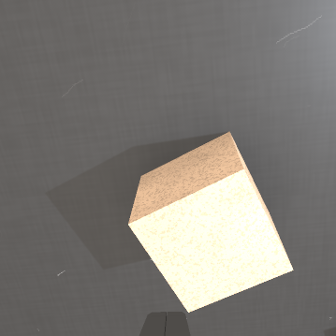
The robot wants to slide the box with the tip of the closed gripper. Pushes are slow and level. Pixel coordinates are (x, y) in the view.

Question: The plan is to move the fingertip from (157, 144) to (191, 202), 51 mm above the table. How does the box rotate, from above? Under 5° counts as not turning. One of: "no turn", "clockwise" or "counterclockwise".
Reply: no turn
